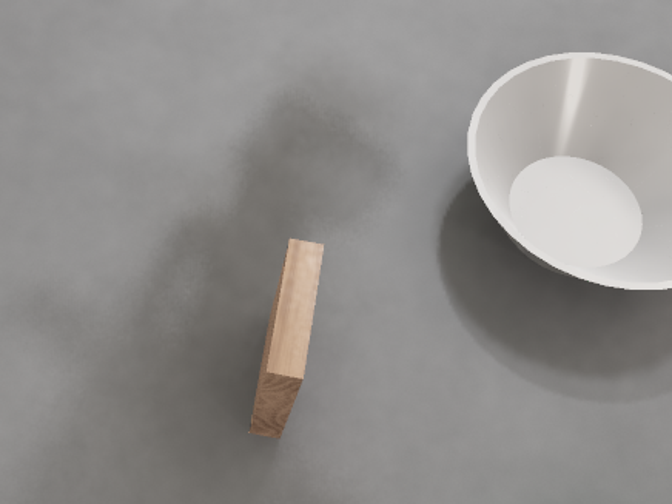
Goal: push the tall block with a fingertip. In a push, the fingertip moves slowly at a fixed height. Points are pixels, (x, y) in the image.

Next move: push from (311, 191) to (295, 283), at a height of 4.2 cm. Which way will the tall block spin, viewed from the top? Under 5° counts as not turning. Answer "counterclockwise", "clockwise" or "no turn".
no turn
